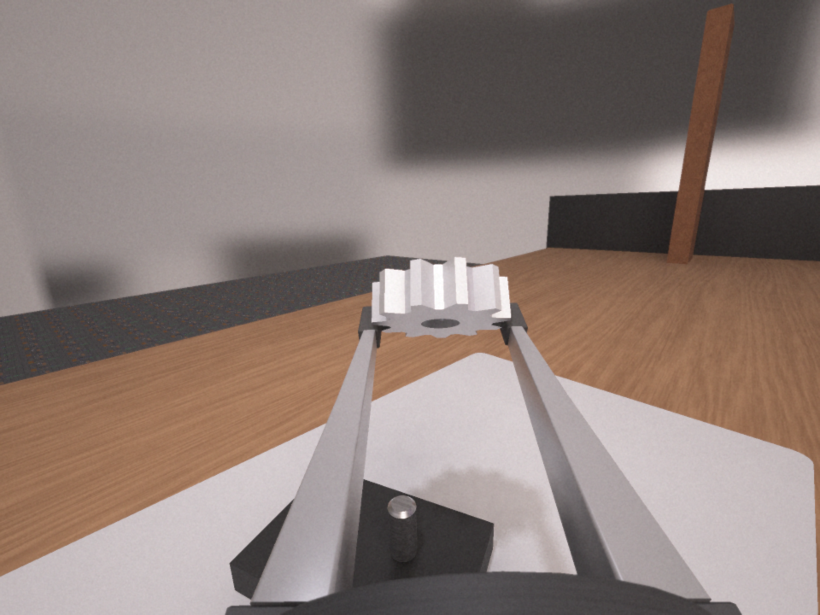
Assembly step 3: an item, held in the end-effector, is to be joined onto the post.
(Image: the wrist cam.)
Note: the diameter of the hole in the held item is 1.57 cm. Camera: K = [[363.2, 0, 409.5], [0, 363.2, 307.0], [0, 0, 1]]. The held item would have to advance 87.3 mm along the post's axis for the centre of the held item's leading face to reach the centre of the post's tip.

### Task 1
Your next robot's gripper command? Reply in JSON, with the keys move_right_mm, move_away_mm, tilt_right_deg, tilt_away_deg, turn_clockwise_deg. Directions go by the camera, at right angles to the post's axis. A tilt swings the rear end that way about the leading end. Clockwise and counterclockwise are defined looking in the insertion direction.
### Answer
{"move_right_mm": -18.3, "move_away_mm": -0.8, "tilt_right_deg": 0, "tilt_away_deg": -32, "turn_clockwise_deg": 0}
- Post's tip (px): (401, 503)
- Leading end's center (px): (440, 323)
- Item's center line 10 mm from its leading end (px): (439, 300)
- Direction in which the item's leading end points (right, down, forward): [0.01, 0.96, -0.29]
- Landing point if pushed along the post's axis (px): (441, 501)
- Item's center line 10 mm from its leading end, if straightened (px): (440, 299)
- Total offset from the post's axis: 18.3 mm
